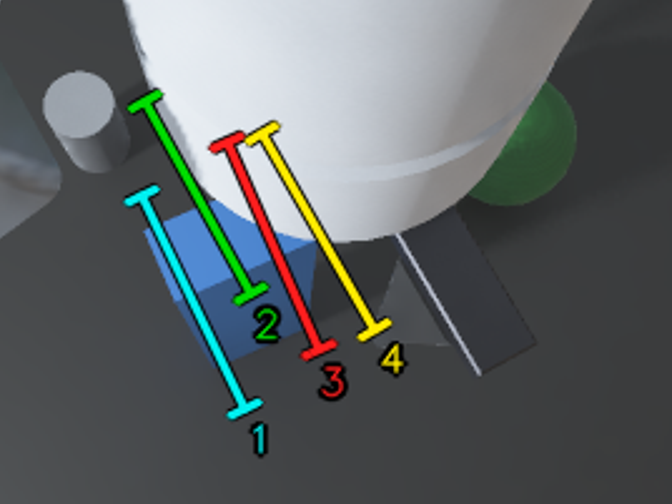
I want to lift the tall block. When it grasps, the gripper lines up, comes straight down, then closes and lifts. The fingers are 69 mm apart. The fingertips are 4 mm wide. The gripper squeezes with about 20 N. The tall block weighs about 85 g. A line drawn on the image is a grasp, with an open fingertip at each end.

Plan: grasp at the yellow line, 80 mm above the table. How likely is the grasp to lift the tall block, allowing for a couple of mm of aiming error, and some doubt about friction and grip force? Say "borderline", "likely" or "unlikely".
unlikely
